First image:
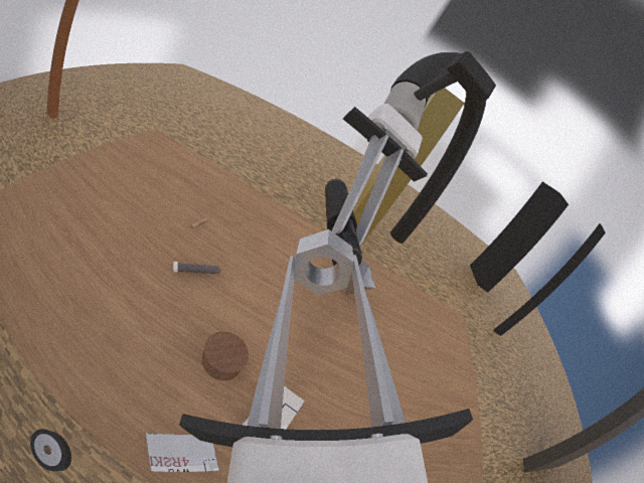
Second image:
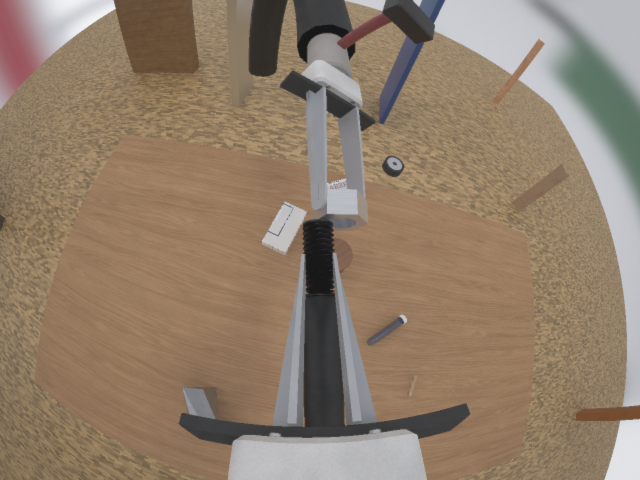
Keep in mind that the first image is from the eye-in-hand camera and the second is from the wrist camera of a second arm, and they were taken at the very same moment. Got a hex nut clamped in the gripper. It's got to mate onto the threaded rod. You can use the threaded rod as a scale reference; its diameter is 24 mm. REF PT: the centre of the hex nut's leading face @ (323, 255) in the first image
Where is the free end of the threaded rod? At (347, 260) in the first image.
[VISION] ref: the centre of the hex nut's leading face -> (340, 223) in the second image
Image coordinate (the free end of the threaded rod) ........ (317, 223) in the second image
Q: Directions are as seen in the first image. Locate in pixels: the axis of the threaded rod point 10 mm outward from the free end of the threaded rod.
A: (348, 267)
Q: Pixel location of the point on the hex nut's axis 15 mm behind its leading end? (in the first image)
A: (323, 267)
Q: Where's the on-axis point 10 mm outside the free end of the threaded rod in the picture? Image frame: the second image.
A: (317, 211)
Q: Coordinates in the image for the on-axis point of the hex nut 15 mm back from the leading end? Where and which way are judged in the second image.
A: (340, 206)
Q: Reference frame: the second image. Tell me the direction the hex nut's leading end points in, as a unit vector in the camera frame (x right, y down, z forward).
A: [-0.02, 0.95, -0.32]
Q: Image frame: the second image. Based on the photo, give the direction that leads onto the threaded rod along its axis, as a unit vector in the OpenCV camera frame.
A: [0.03, 0.96, -0.29]
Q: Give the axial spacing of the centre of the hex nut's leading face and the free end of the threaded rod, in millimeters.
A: 1.8 mm
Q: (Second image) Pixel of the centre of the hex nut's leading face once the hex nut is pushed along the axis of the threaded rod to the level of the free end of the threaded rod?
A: (340, 225)
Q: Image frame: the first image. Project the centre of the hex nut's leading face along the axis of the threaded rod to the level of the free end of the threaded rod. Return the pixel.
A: (323, 253)
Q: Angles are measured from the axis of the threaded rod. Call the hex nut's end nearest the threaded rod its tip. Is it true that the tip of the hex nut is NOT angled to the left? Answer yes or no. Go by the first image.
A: yes
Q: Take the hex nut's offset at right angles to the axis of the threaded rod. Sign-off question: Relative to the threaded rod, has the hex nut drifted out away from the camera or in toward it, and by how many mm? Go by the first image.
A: In toward the camera, 7.8 mm
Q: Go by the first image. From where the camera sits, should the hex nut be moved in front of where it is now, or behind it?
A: behind
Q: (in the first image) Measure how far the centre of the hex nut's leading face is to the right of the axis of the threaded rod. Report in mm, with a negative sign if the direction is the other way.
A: -17.3
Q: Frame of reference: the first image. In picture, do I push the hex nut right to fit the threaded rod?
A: Yes
